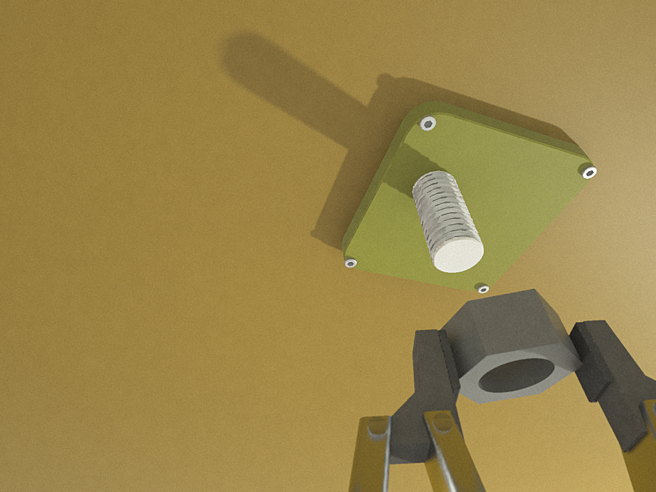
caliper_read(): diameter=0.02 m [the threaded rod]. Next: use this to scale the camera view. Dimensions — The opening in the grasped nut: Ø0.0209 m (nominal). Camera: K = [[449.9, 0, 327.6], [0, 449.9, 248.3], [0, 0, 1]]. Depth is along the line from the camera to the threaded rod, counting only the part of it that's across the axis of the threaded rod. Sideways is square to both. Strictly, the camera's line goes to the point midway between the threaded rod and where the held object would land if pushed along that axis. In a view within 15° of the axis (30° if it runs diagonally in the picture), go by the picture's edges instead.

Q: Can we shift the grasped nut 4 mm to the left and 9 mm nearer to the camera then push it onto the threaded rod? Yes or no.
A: No. That move goes the wrong way. Swing the grasped nut's back end 4 degrees nearer to the camera, pivoting on its leading end. Move the grasped nut 4 mm to the left and 9 mm further from the camera. Then guide it straight on.

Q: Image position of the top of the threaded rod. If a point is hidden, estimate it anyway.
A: (458, 256)

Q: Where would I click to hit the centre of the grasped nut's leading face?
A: (495, 324)

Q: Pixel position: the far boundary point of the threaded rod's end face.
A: (463, 270)

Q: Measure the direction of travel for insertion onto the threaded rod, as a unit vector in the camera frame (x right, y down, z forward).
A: [-0.06, -0.71, 0.70]

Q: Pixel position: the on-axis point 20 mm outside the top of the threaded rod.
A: (473, 298)

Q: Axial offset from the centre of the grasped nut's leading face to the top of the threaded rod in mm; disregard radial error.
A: 38 mm

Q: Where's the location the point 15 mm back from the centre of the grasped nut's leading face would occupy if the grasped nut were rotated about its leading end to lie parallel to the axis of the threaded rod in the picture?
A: (511, 368)

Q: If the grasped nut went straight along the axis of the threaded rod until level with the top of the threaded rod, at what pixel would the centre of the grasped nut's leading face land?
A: (462, 237)
